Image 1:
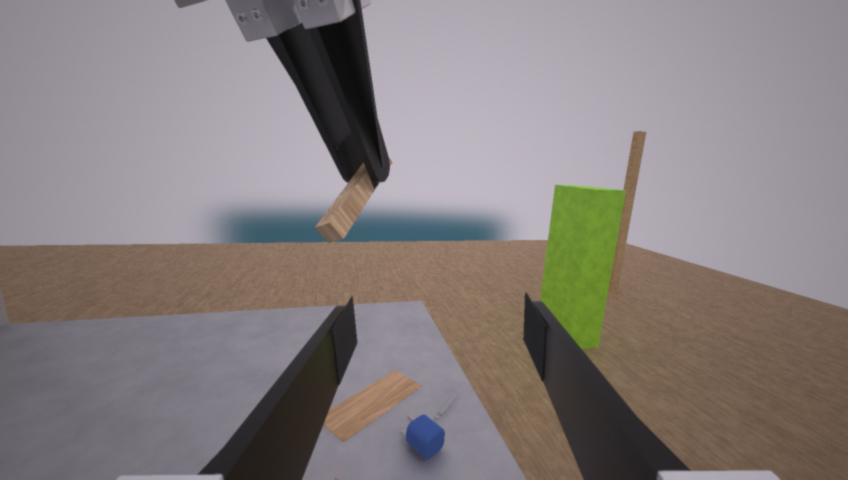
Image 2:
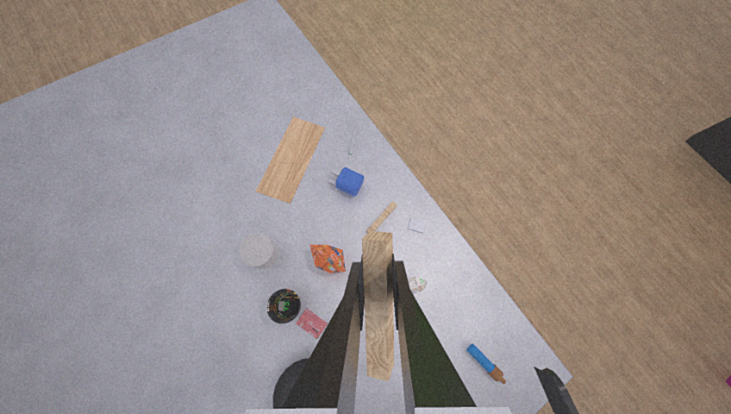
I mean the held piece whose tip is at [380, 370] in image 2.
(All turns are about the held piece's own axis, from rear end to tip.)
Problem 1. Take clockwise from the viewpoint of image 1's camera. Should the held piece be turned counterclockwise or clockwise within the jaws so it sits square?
Clockwise
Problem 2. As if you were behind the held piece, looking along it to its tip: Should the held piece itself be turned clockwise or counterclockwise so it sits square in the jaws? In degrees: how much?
Counterclockwise, 17.2°
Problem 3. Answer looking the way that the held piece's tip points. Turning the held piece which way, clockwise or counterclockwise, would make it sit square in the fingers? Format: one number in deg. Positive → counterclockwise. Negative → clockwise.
+17.2
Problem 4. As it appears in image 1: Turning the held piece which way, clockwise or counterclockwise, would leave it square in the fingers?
Clockwise
